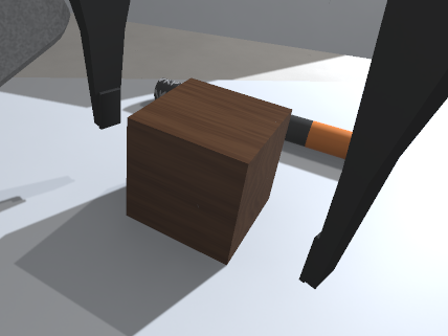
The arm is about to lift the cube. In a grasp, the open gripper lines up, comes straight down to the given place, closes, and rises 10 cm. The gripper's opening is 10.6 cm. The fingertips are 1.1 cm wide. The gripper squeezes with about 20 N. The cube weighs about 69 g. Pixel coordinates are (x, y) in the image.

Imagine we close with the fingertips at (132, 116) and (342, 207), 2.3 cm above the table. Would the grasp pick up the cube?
Yes
